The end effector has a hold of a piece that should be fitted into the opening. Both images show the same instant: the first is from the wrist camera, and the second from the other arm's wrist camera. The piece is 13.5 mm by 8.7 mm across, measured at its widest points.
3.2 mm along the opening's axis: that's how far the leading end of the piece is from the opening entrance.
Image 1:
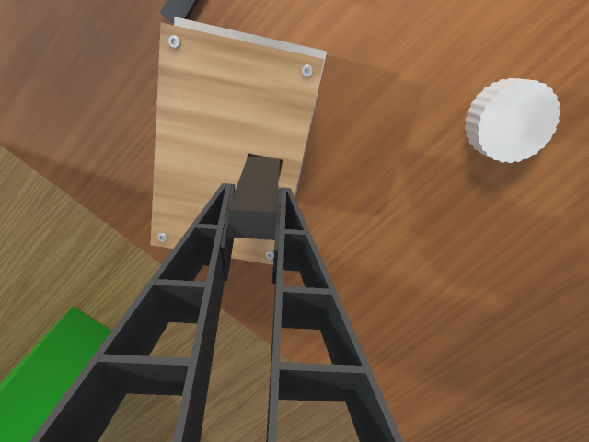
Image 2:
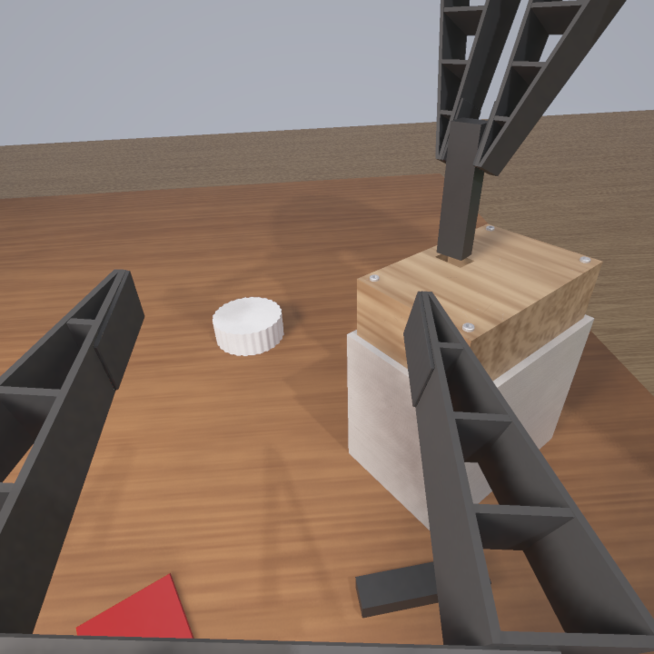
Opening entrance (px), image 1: (263, 168)
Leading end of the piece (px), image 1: (263, 167)
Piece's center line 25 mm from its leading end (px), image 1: (259, 187)
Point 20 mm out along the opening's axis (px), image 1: (260, 182)
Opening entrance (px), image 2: (454, 258)
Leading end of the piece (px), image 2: (453, 253)
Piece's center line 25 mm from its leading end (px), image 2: (460, 201)
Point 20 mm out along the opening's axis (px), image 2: (459, 218)
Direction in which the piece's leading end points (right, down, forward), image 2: [0.04, 0.82, 0.56]
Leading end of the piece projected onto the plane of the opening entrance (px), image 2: (453, 259)
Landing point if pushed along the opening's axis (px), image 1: (263, 165)
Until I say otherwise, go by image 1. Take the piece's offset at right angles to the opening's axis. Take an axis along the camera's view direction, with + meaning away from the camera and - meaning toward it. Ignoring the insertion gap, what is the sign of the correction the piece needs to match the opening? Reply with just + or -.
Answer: +
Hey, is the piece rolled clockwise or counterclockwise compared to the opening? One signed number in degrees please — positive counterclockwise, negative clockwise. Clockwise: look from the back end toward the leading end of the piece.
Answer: 6.7
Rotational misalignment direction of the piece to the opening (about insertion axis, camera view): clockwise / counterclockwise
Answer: counterclockwise
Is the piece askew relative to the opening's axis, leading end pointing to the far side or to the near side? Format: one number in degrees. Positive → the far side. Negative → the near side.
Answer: 0.0
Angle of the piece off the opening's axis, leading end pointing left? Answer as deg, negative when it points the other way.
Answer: 0.0
